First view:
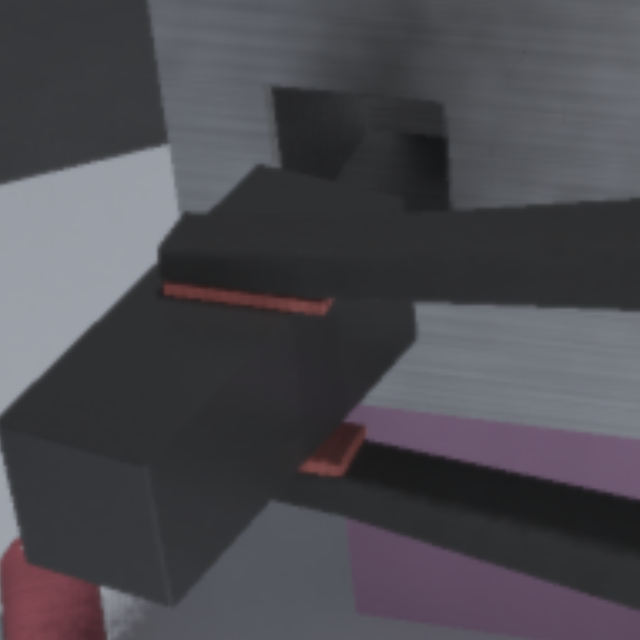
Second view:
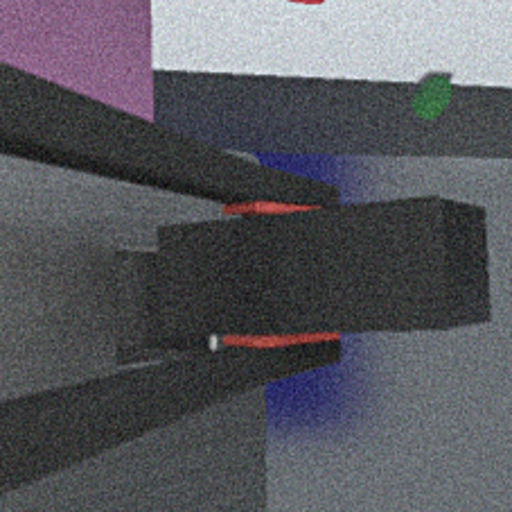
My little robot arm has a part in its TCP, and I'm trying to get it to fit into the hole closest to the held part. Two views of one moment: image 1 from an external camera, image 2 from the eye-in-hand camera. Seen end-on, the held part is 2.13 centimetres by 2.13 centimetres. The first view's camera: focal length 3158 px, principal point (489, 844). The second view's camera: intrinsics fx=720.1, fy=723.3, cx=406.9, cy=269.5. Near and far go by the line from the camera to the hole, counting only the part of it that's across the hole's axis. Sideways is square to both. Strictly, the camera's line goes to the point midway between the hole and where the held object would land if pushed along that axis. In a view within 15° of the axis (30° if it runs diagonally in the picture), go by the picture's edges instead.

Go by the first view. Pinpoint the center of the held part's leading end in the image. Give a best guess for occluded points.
(340, 250)
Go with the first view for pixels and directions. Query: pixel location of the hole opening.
(362, 179)
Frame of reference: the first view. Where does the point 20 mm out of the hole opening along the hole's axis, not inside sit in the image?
(309, 258)
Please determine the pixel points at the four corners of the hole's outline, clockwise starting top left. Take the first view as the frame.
(269, 90), (439, 107), (452, 266), (288, 248)
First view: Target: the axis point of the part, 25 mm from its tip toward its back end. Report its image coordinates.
(239, 354)
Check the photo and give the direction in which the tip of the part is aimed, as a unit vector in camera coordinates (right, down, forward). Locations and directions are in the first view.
[0.47, -0.64, 0.61]
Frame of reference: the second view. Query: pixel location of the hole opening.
(168, 305)
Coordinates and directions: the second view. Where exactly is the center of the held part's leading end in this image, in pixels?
(196, 281)
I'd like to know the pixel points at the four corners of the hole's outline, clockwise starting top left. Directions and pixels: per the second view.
(118, 250), (212, 251), (213, 353), (120, 366)
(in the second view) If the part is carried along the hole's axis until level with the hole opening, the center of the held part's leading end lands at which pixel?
(169, 281)
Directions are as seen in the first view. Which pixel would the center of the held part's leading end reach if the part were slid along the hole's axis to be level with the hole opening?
(364, 214)
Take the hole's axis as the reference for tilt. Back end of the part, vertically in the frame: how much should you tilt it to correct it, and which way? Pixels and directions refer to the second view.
3°, down
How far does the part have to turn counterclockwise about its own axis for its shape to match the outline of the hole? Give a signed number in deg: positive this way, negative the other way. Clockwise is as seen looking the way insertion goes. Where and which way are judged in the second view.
1
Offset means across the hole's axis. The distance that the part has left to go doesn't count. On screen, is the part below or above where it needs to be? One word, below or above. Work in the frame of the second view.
above
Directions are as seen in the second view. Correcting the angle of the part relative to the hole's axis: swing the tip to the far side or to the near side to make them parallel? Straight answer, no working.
Far side
